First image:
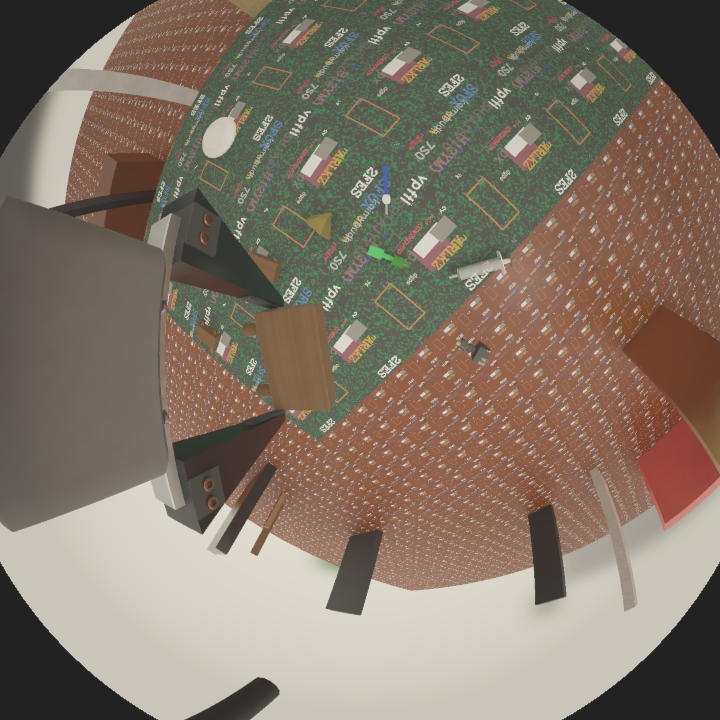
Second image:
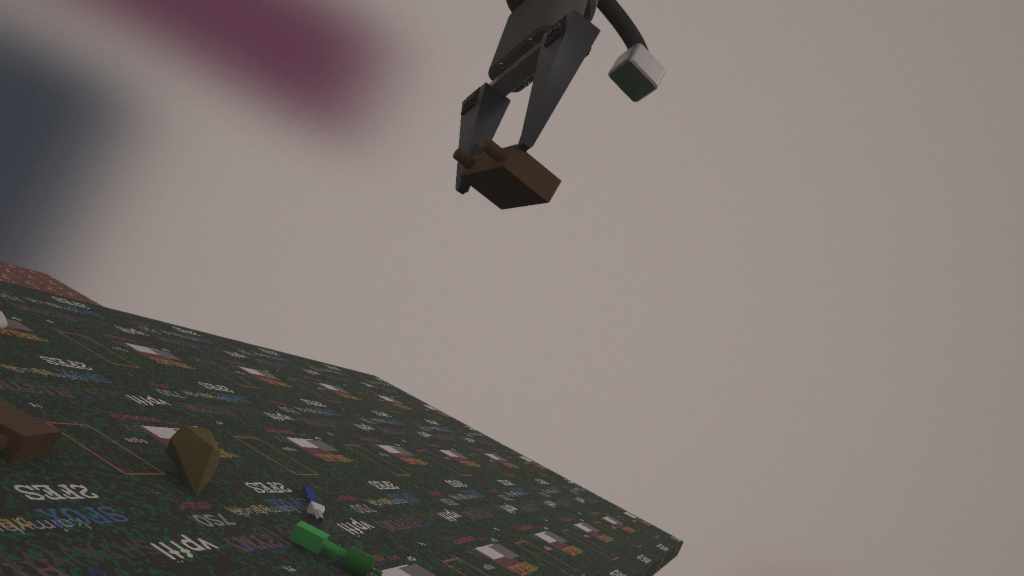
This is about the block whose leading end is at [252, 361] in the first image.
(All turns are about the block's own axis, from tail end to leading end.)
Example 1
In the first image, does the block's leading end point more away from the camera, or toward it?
away
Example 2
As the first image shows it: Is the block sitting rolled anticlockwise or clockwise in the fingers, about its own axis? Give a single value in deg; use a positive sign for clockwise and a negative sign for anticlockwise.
-19
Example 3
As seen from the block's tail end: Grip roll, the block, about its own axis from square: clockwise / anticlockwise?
anticlockwise
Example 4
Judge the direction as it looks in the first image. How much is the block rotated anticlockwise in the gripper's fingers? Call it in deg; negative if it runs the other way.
19
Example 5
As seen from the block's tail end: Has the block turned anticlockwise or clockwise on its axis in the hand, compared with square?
anticlockwise
